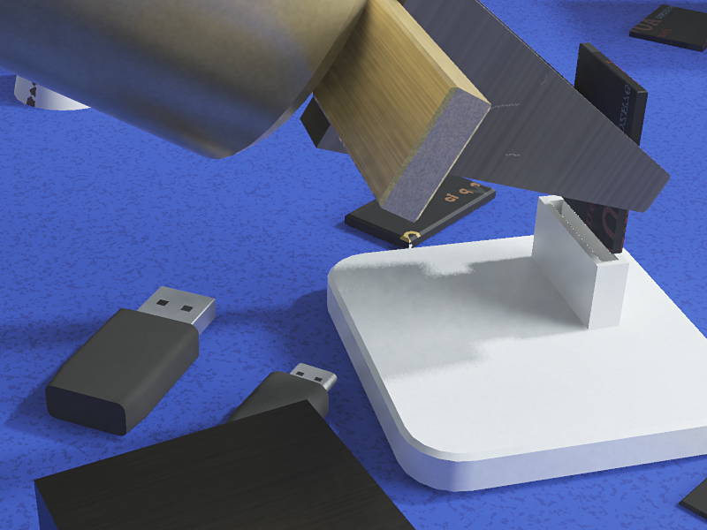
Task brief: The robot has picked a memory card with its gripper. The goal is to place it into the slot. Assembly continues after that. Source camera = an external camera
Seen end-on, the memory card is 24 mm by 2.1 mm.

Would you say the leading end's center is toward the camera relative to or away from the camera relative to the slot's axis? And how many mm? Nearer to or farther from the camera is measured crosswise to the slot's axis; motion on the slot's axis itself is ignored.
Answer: 0.5 mm toward
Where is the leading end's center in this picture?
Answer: [589, 223]
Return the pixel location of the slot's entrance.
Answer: [581, 228]
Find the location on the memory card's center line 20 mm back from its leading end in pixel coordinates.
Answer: [603, 127]
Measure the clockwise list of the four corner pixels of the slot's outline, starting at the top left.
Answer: [549, 199], [563, 198], [617, 259], [602, 261]
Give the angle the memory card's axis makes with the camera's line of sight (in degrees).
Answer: 62.4
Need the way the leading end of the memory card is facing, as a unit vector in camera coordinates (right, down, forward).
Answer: [-0.03, 0.86, 0.51]
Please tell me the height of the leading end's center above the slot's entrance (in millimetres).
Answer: 1.5
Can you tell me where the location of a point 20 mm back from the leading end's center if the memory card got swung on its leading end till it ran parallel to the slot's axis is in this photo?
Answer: [603, 127]
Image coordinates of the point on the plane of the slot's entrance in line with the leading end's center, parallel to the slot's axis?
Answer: [588, 230]
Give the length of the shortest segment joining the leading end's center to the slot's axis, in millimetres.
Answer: 1.4
